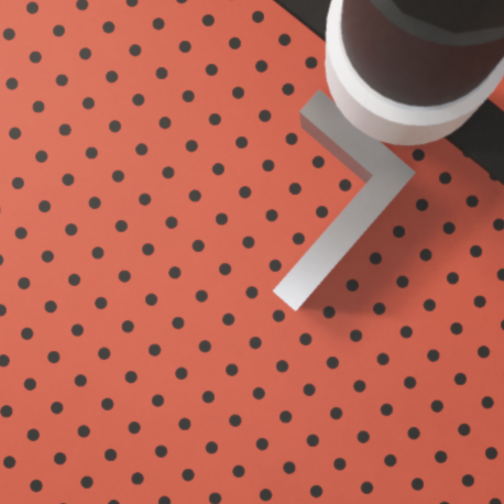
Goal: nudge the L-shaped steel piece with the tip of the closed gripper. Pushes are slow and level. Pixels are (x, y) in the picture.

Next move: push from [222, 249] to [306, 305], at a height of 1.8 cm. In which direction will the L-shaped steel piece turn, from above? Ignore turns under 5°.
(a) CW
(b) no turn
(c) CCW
c
